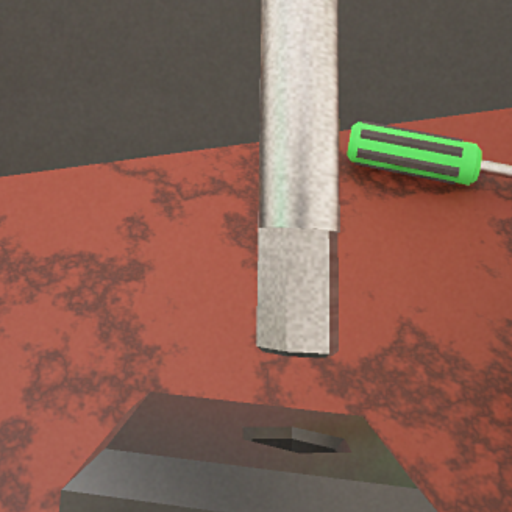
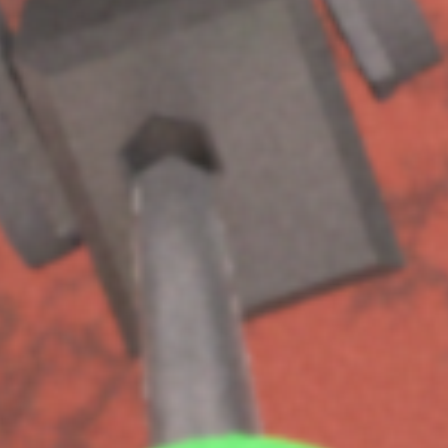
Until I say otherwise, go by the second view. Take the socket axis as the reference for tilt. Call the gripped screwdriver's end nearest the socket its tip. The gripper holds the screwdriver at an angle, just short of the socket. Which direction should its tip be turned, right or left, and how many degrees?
Right, 1.8 degrees

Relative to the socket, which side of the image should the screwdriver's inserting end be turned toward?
Right

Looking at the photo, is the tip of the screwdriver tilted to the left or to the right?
To the left.

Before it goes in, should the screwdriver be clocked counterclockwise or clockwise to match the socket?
counterclockwise

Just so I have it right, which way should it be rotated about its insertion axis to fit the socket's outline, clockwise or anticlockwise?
Anticlockwise
